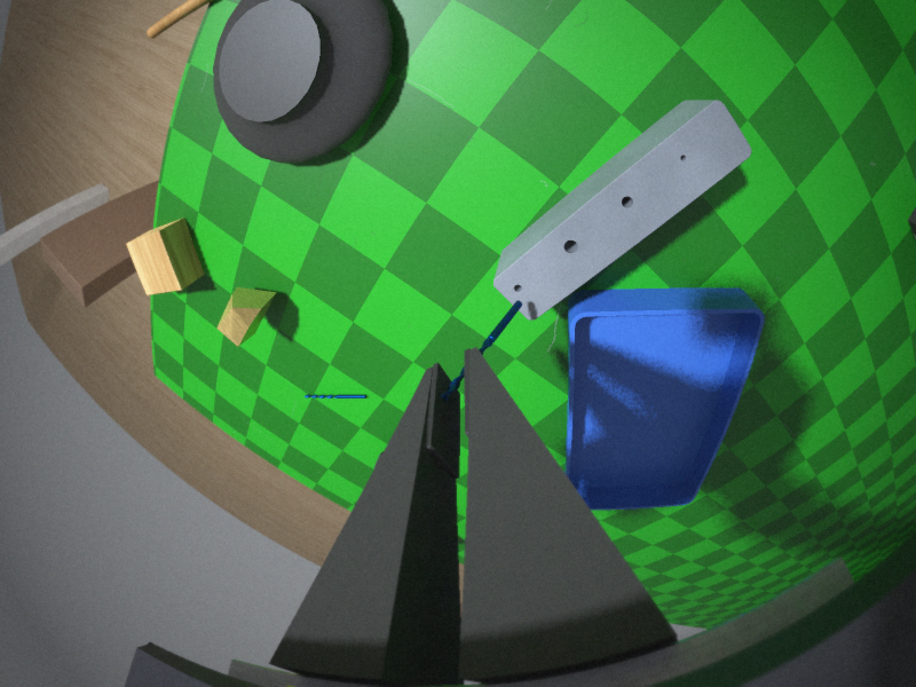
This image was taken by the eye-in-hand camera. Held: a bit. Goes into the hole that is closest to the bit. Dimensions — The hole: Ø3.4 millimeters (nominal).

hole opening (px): [518, 288]
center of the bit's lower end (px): [519, 303]
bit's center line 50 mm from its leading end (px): [458, 381]
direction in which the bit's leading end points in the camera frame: [0.50, -0.58, 0.65]
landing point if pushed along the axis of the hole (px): [520, 293]
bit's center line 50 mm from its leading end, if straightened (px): [508, 381]
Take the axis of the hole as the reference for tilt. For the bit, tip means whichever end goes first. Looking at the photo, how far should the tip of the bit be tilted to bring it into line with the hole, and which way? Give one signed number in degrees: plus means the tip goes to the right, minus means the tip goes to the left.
-19.0°
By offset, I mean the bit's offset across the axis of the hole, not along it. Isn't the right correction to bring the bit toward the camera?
Yes
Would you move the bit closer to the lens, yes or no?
Yes
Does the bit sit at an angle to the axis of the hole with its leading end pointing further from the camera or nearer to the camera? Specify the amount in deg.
nearer, 7.1°
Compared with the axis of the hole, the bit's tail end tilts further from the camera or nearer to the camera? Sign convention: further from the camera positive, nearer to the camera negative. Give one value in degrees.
7.1
